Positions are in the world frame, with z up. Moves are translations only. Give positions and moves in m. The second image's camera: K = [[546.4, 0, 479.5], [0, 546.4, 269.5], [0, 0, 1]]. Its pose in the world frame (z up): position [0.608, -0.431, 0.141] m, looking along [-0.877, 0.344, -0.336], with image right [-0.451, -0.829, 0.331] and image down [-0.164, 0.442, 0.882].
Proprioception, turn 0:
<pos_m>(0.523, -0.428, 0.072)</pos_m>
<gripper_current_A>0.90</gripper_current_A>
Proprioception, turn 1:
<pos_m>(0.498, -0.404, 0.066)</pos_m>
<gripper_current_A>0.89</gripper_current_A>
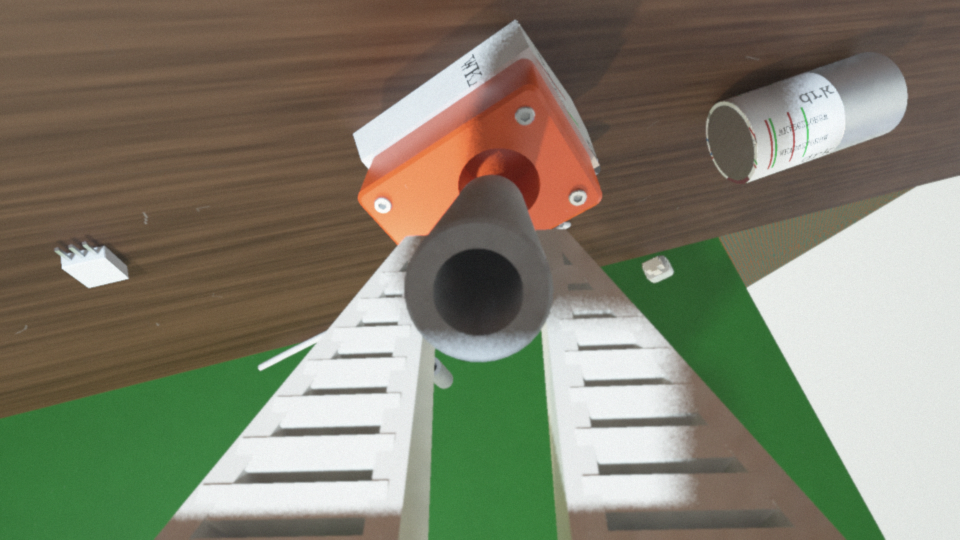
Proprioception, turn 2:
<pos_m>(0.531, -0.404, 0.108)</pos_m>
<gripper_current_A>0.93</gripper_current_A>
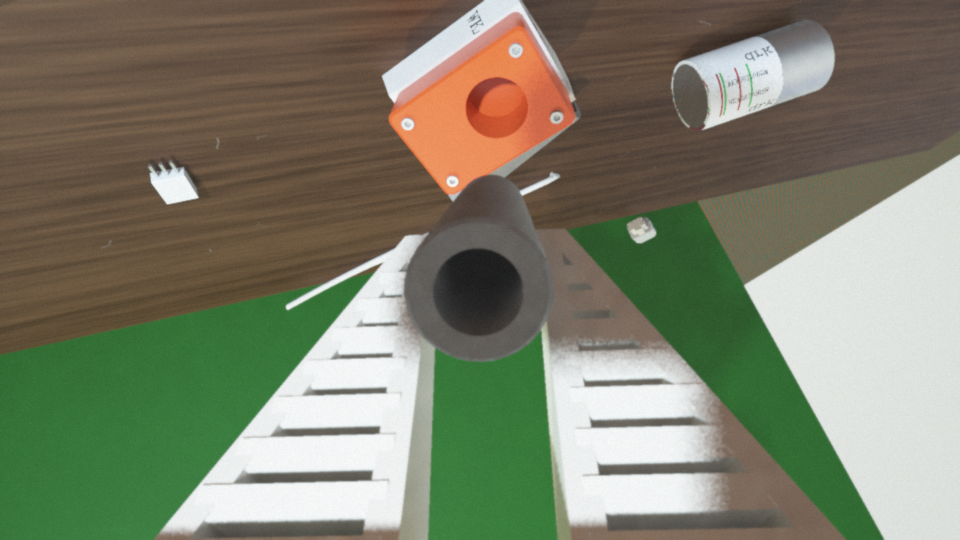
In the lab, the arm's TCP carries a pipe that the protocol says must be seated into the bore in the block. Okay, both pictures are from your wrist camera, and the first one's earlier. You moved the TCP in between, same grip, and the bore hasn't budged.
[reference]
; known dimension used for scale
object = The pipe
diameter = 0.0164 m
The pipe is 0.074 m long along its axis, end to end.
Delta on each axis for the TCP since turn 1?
(0.033, 0.000, 0.042)
